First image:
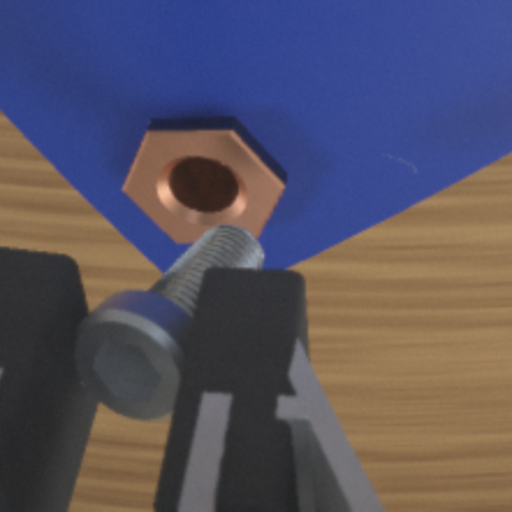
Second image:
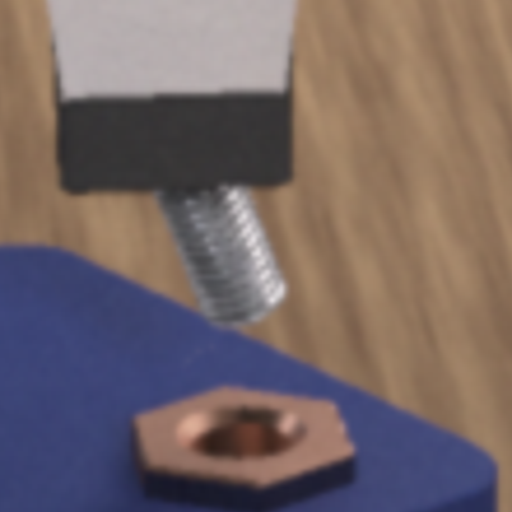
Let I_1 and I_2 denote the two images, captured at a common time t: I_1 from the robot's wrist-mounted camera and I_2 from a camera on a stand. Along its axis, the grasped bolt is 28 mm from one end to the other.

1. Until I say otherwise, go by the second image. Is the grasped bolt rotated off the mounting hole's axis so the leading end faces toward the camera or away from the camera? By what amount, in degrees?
Away, 13°

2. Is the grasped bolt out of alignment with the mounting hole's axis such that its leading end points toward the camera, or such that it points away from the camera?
Away

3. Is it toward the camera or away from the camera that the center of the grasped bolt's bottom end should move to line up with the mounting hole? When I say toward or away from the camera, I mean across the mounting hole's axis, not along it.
Toward

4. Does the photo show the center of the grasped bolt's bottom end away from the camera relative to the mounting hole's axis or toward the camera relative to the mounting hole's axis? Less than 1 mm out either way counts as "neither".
Away

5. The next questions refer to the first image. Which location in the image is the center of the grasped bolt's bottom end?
(232, 252)

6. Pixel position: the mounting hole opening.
(201, 191)

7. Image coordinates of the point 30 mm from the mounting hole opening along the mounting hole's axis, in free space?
(157, 371)

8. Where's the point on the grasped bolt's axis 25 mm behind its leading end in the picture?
(141, 354)

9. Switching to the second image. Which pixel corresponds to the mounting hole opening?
(241, 432)

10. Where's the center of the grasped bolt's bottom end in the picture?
(244, 302)

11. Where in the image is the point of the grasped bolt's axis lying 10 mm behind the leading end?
(209, 212)

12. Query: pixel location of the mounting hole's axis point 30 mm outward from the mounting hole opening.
(234, 110)

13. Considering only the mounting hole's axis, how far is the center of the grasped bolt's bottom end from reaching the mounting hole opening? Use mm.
10.2 mm

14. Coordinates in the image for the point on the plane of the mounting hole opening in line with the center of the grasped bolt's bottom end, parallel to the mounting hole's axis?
(247, 408)

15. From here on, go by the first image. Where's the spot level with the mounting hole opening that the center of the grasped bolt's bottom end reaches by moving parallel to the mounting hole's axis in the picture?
(243, 198)
